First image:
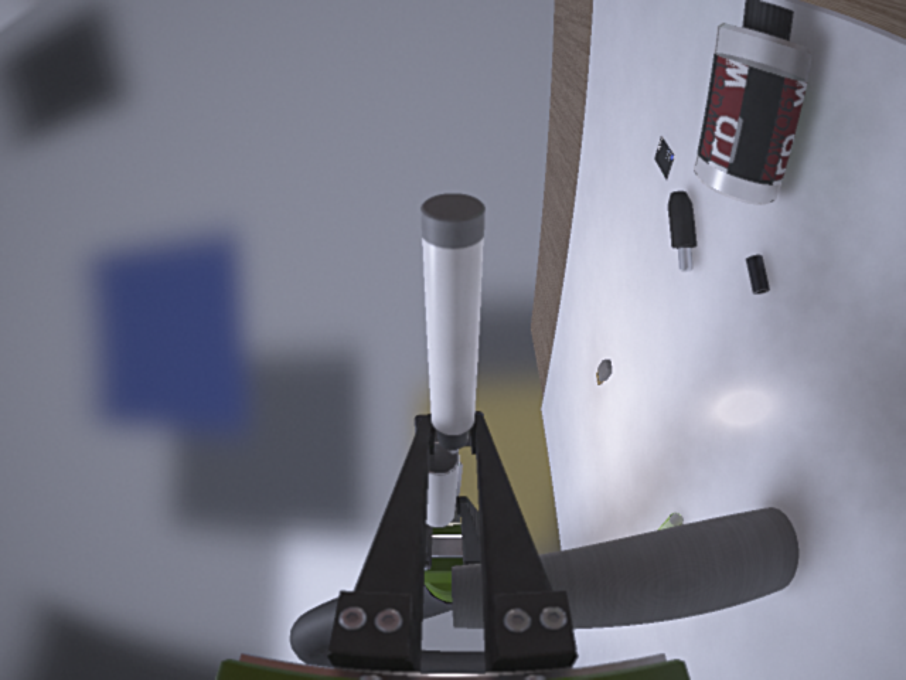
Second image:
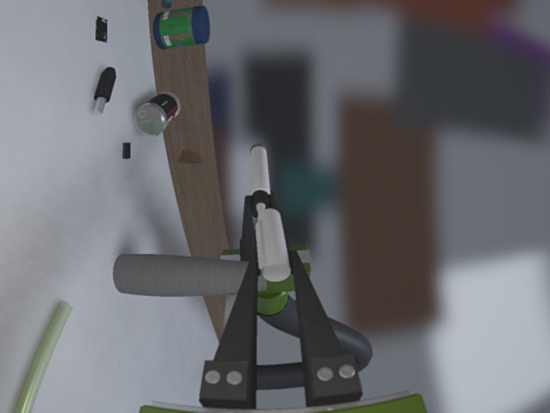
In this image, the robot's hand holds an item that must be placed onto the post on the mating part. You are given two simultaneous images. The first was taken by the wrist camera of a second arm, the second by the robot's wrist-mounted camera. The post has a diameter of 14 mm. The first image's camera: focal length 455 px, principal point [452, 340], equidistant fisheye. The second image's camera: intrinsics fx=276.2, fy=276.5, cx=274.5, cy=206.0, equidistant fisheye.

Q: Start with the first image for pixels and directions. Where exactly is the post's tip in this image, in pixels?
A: [453, 449]
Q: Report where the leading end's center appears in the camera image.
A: [439, 457]
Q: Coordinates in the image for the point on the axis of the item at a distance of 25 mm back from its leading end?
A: [438, 485]
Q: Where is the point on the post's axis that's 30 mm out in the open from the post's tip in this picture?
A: [453, 483]
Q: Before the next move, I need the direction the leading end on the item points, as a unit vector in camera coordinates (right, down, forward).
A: [0.04, -0.73, -0.68]
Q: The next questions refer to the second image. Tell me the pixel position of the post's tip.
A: [261, 213]
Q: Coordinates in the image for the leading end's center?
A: [268, 217]
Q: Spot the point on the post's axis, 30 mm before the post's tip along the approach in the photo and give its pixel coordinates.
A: [262, 241]
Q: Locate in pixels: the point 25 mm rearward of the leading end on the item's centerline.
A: [272, 240]
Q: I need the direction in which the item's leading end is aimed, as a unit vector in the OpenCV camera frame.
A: [-0.10, -0.59, 0.80]
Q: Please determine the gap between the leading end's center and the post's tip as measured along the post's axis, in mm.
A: 0.9
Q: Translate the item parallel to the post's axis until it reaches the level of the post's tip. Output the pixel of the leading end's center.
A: [268, 216]
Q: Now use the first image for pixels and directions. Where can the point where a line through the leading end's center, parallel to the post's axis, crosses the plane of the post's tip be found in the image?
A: [439, 456]
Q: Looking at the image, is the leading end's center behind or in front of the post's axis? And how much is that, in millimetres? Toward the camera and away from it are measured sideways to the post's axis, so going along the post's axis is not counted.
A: 3.6 mm in front
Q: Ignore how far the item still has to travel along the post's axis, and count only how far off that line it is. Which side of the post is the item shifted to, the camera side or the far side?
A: The camera side, 3.6 mm.
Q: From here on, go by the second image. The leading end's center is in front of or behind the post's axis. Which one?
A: Behind
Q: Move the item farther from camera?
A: No
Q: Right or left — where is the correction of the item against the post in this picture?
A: Left
